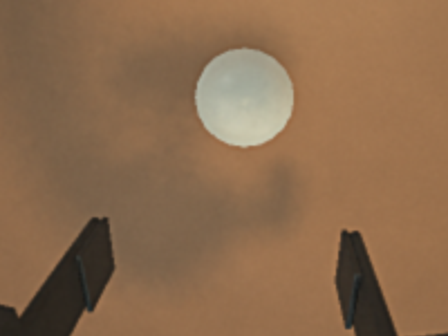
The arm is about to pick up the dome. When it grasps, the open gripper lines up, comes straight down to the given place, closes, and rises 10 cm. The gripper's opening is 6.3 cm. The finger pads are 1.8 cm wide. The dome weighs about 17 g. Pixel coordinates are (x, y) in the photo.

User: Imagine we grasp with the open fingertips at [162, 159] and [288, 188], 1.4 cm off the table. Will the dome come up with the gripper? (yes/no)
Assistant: no
